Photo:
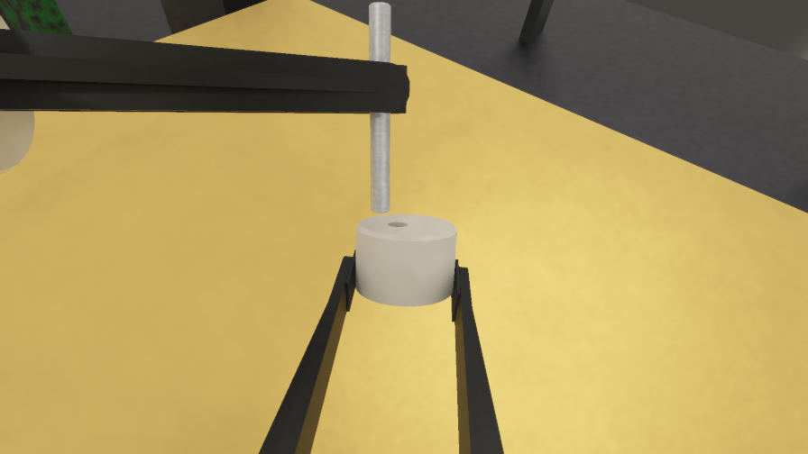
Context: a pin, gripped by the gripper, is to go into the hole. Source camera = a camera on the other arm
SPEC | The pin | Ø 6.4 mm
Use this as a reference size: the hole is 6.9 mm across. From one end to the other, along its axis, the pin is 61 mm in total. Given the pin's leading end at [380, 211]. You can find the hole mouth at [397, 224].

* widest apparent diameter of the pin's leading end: 17 px
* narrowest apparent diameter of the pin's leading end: 4 px
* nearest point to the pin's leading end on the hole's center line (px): [398, 210]
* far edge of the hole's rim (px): [397, 222]
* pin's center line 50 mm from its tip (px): [379, 47]
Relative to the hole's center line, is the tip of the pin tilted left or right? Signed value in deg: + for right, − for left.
+1.3
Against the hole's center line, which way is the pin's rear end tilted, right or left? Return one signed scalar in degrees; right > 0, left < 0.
-1.3
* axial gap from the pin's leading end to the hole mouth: 0.0047 m
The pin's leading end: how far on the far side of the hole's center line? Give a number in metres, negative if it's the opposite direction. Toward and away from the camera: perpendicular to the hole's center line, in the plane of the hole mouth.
-0.0015
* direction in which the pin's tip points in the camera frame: [-0.01, 0.96, 0.28]
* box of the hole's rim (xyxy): [387, 222, 408, 226]
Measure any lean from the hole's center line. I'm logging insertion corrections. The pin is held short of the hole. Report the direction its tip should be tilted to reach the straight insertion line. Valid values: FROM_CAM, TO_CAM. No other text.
TO_CAM
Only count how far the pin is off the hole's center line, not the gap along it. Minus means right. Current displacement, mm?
6.0 mm
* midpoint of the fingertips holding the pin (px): [403, 90]
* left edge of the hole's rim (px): [387, 224]
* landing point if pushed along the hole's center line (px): [380, 225]
